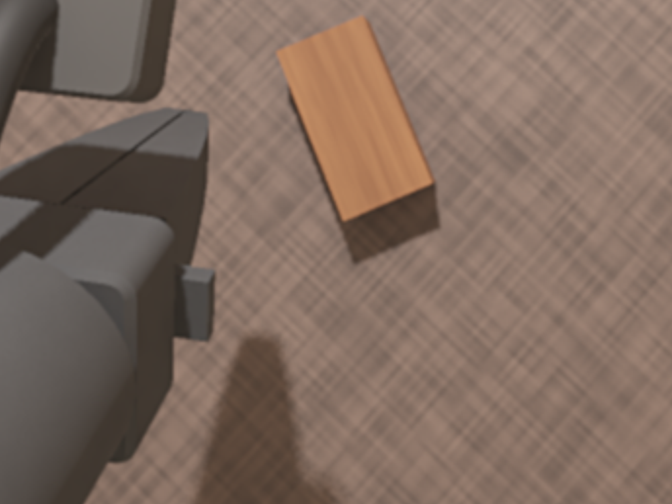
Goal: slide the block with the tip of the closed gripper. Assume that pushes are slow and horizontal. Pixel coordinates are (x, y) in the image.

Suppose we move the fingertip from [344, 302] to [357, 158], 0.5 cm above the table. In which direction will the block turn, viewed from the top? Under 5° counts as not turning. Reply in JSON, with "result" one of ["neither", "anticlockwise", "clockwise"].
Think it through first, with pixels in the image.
In the image, it goes mostly up.
The center of mass is at [357, 117].
The push's line passes through the center of mass.
Pushing up, through the center of mass, slides it with almost no turn.
Answer: {"result": "neither"}
